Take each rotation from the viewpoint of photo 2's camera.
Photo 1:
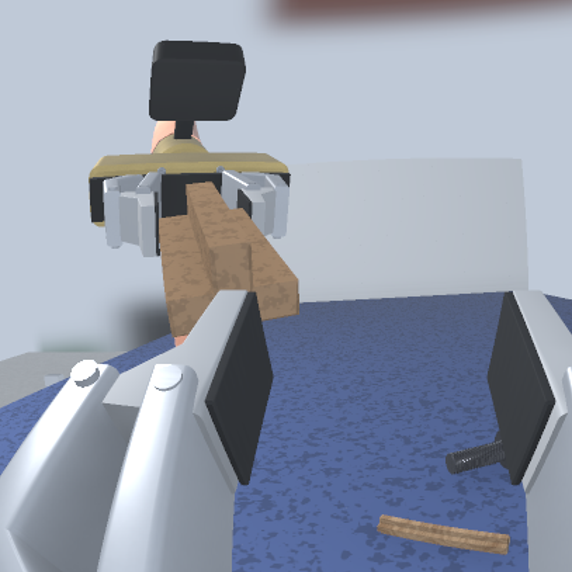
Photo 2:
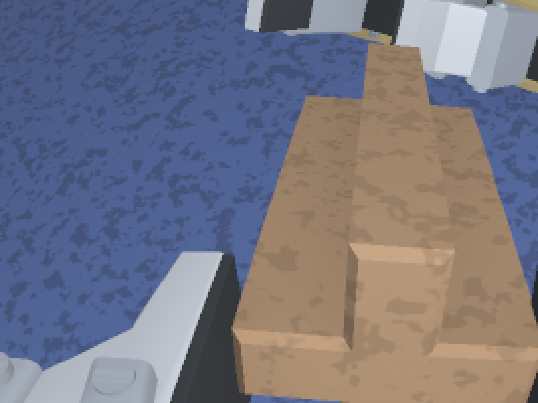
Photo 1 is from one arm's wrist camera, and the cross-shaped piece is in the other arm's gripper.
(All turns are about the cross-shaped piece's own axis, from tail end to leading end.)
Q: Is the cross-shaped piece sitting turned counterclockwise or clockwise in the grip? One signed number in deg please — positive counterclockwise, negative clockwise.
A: -5
